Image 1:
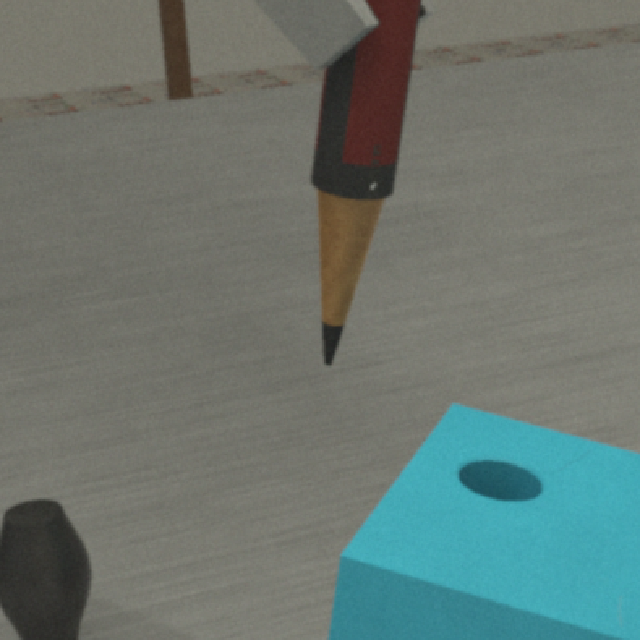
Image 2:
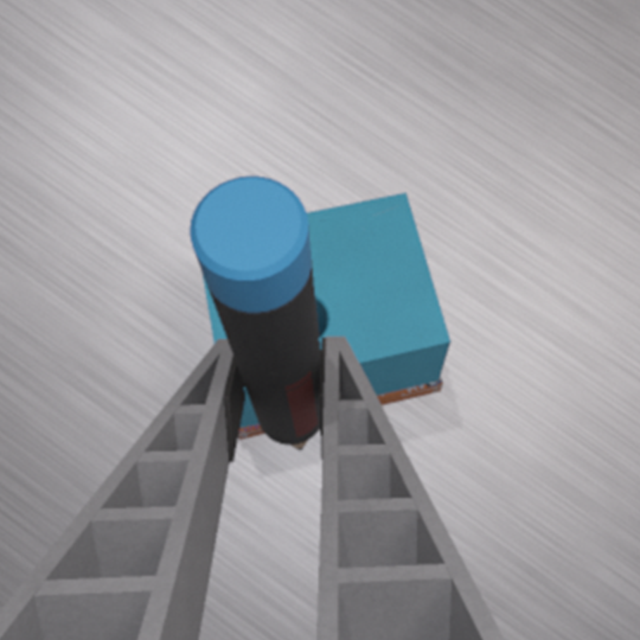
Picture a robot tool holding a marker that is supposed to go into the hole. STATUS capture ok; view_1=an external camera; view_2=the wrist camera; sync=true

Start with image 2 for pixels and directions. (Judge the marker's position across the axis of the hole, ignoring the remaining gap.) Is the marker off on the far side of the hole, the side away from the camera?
No
